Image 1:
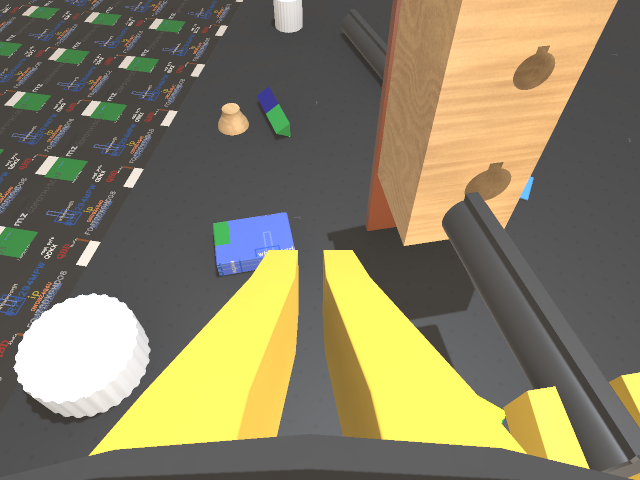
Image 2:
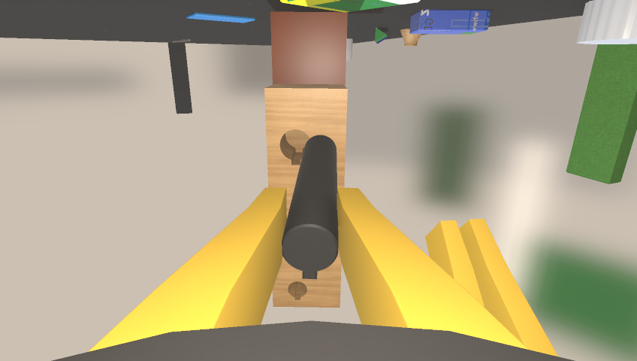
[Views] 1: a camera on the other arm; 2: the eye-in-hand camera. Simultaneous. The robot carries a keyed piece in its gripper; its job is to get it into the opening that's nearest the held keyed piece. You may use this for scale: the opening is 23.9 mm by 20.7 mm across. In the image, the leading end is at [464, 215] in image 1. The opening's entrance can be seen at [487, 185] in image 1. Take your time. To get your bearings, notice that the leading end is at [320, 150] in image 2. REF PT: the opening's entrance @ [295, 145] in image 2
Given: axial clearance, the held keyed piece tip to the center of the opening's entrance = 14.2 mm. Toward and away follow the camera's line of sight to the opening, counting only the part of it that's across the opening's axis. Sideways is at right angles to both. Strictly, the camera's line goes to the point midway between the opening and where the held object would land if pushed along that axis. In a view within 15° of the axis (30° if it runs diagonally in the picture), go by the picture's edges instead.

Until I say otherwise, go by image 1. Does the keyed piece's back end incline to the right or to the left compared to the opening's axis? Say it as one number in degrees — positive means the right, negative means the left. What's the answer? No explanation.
5
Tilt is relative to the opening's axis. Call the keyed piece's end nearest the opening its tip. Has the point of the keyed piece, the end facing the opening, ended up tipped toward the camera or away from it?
Away from it
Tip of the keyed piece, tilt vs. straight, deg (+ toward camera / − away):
-4°
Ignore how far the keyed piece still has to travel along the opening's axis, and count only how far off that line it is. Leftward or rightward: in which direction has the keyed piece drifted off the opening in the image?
Leftward
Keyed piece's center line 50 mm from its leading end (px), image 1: [525, 314]
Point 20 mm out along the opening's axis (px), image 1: [507, 220]
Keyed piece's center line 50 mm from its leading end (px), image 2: [316, 184]
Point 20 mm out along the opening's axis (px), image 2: [293, 152]
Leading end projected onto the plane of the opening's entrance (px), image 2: [320, 145]
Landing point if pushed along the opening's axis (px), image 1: [452, 190]
